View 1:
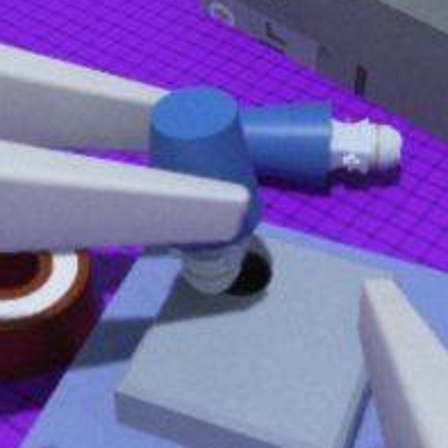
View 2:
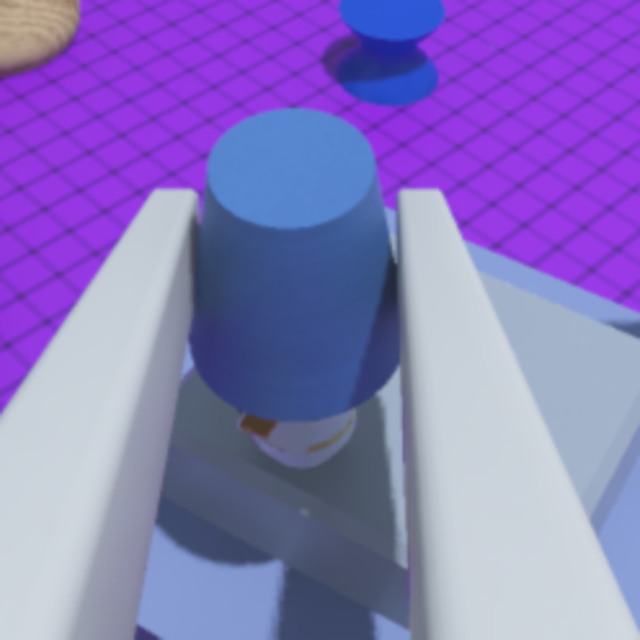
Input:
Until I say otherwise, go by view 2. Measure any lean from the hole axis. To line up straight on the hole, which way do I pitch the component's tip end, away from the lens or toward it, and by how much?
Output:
Toward the lens, 5°

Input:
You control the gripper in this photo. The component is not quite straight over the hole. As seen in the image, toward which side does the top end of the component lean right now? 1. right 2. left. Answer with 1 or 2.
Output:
2

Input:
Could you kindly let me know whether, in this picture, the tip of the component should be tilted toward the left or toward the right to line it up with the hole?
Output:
The tip should be tilted toward the left.

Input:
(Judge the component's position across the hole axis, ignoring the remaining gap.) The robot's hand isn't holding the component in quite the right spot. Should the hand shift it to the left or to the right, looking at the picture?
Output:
It should shift it to the left.

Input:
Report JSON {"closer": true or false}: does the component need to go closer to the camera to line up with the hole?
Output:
{"closer": false}

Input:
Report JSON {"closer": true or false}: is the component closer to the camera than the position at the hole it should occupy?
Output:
{"closer": true}

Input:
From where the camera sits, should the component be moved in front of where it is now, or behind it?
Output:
behind
